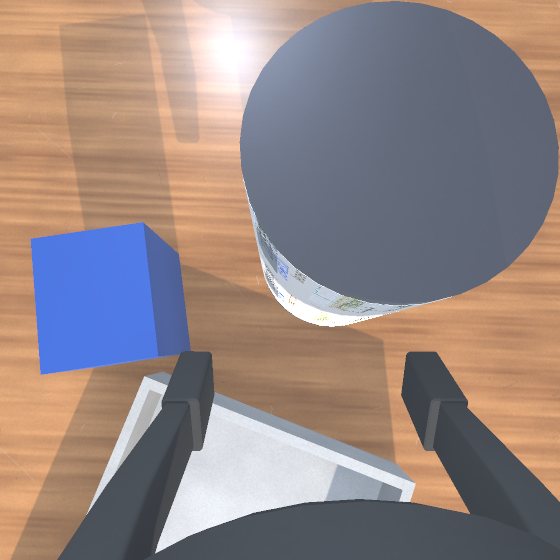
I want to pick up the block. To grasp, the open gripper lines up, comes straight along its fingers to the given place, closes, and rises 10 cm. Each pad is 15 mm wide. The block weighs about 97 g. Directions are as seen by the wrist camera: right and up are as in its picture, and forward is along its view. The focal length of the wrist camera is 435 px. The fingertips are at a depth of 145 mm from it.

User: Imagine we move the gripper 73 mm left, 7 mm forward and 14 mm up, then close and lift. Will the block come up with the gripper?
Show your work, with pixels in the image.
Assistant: Open fingertips: (5, 329) and (186, 329)
Their height above the table: 54 mm
Way in: clear.
The fingers overlap it by 7 mm from their tips.
Width at the pads: 41 mm
Once gripped, the pads press on it about 5° from head-on.
Weight: about 97 g
Center of mass: (122, 303)
The pads can hold that.
Answer: Yes

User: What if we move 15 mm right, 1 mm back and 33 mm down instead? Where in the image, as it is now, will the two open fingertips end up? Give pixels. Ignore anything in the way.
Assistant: (259, 475) and (450, 475)

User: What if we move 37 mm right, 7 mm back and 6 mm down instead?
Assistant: (327, 398) and (527, 398)

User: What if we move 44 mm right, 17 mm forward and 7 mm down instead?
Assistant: (337, 382) and (507, 382)

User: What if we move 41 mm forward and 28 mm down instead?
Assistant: (228, 419) and (375, 419)

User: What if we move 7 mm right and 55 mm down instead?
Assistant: (233, 538) and (422, 538)

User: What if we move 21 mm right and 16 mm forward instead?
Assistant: (275, 364) and (446, 364)

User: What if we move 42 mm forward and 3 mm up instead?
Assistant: (228, 346) and (375, 346)
